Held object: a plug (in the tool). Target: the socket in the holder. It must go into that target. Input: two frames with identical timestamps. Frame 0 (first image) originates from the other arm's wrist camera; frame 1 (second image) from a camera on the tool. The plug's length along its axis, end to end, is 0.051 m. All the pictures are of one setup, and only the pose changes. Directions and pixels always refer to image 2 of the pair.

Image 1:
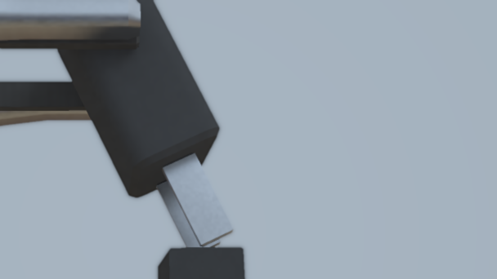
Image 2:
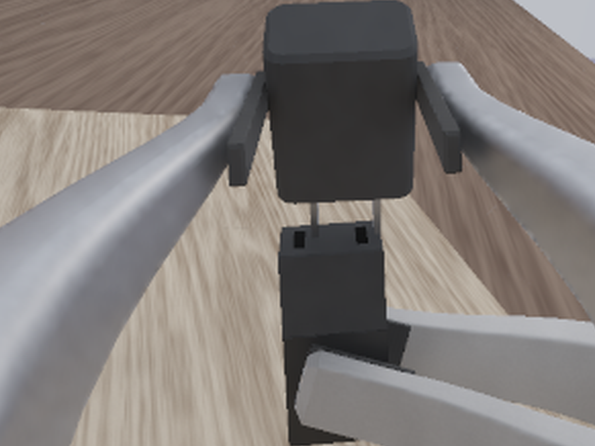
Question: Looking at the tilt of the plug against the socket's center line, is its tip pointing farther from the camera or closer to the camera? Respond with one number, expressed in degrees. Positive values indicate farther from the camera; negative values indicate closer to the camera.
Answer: 24.6
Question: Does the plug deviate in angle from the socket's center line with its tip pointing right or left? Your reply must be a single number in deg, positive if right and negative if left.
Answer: -0.3
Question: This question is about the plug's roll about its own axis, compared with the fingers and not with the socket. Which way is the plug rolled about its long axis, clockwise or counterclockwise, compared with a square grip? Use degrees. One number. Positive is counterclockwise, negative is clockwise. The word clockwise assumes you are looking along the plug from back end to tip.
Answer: -0.1
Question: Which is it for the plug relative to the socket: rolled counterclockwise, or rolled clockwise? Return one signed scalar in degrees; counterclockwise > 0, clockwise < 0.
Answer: -1.1

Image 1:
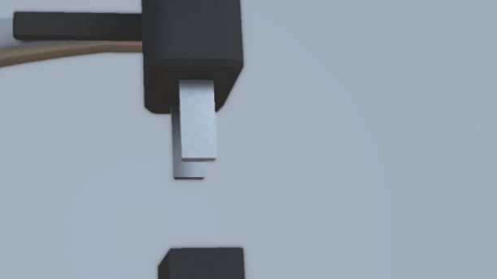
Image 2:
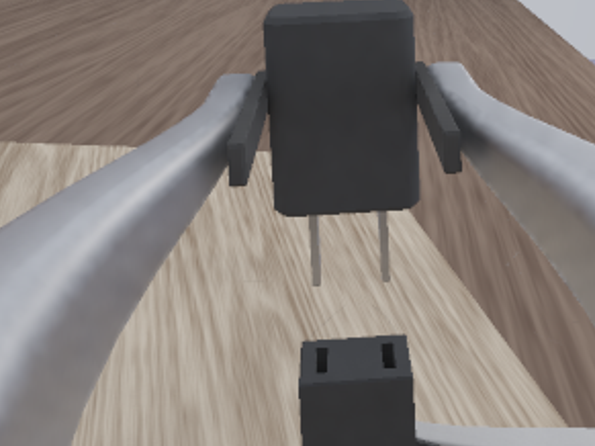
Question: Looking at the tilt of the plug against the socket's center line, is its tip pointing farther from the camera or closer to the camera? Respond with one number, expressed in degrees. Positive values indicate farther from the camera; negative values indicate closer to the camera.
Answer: 0.0
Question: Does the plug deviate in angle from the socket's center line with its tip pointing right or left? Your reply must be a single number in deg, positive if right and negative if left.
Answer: 0.0
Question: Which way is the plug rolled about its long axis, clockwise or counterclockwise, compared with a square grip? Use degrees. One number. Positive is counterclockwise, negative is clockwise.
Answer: 0.0
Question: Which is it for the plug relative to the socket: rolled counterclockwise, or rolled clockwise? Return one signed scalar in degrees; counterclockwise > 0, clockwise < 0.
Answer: 0.0

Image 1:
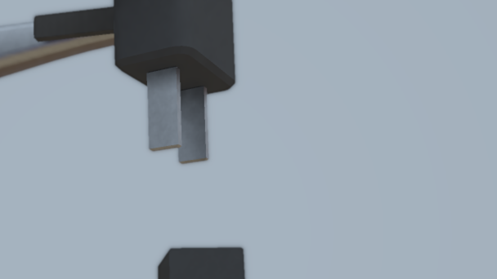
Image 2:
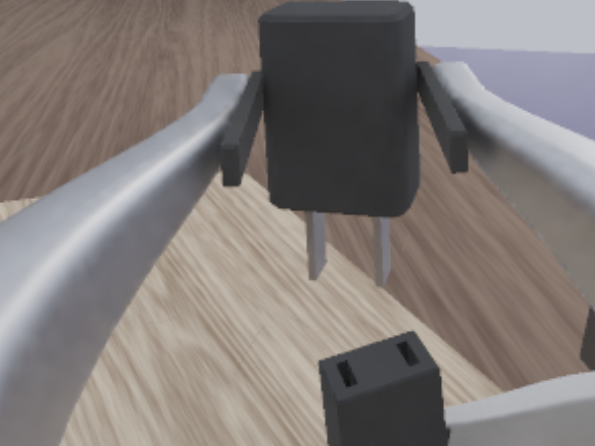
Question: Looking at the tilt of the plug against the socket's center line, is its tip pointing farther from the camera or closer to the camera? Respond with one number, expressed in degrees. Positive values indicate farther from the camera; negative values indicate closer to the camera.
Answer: -0.8
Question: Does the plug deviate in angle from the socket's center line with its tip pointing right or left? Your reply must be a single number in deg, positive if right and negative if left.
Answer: -3.3
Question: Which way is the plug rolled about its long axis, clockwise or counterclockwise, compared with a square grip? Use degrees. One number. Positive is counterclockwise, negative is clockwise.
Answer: -17.2
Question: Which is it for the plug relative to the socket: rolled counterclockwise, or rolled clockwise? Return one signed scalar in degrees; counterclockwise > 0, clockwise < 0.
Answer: -33.5

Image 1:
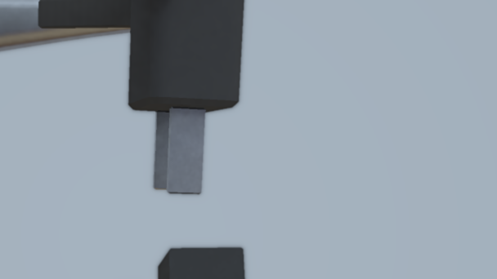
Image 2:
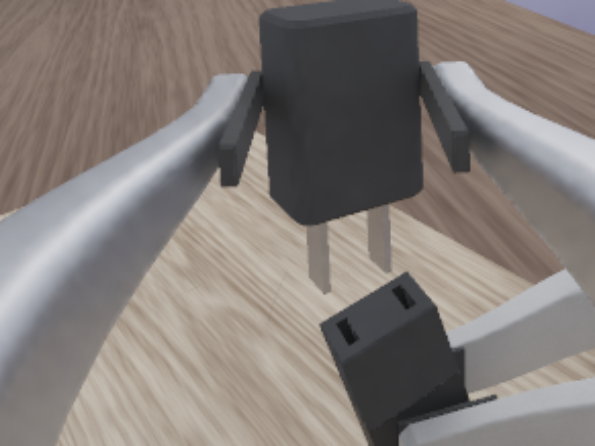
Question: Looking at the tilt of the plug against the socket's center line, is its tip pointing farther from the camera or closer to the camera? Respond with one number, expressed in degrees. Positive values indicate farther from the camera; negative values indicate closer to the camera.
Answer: -5.0
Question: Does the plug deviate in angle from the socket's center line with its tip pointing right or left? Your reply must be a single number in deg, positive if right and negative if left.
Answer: -17.0
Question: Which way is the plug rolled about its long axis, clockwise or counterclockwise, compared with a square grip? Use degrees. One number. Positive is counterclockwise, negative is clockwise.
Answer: 26.0
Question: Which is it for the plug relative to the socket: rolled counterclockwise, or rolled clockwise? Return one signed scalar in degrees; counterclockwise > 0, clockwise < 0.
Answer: 6.5

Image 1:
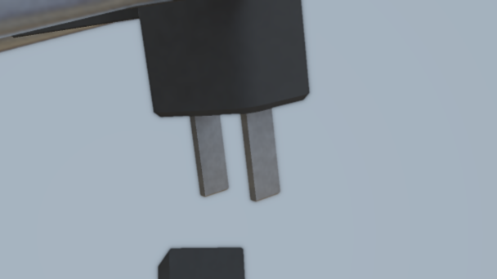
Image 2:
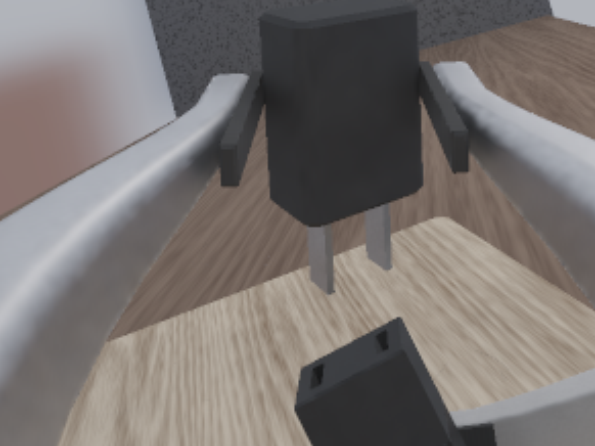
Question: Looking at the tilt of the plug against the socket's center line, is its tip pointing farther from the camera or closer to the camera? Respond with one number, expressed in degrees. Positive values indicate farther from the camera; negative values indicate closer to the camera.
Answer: 15.2
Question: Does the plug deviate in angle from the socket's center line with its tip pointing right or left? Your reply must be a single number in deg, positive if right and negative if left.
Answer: -21.6
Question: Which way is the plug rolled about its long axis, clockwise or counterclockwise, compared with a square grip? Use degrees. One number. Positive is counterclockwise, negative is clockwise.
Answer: 31.6
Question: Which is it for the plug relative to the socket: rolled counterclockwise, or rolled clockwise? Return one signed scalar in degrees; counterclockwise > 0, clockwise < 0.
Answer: 31.6

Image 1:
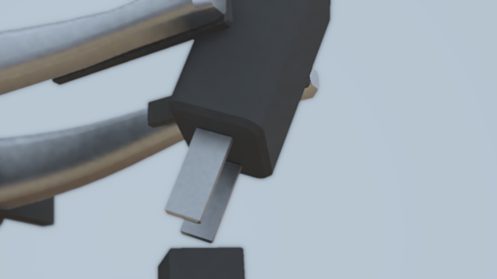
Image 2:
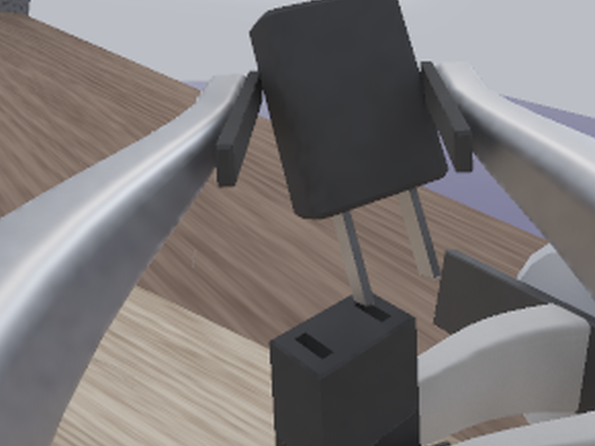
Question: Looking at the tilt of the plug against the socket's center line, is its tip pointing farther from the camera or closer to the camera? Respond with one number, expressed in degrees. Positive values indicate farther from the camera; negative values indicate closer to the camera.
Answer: -18.8
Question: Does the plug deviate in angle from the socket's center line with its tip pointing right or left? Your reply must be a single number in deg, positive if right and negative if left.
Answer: 13.4
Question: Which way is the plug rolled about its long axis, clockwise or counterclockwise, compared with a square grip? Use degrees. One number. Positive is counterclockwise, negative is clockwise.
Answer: 18.5
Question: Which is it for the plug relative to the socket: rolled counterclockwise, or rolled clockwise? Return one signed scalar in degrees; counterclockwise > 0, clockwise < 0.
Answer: -19.7
